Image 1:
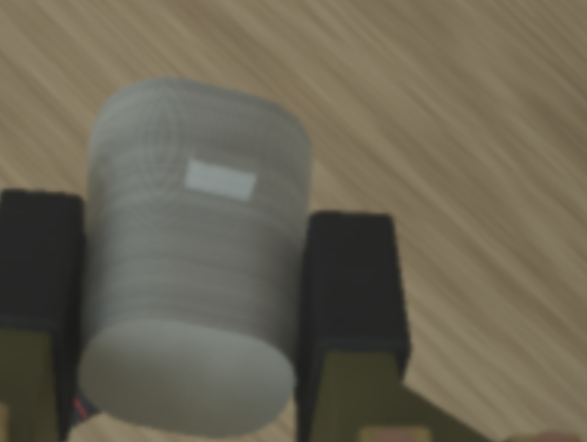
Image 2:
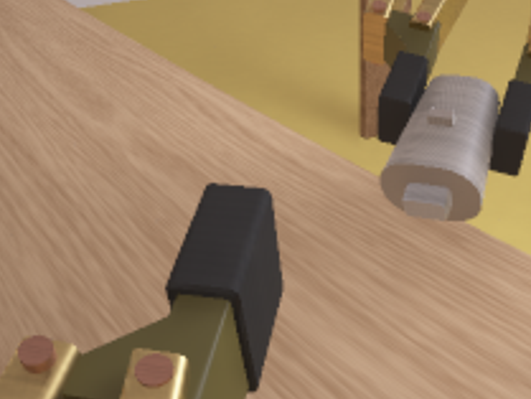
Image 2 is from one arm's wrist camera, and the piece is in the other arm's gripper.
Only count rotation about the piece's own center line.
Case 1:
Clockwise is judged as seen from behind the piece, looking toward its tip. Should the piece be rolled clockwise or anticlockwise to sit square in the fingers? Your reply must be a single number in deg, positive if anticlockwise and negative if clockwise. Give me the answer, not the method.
+12
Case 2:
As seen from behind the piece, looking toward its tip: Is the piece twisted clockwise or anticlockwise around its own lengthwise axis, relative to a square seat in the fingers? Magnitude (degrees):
12° clockwise
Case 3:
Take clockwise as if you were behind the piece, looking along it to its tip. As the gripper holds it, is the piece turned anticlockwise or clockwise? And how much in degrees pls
12° clockwise
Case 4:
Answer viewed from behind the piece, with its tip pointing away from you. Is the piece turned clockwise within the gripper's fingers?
Yes
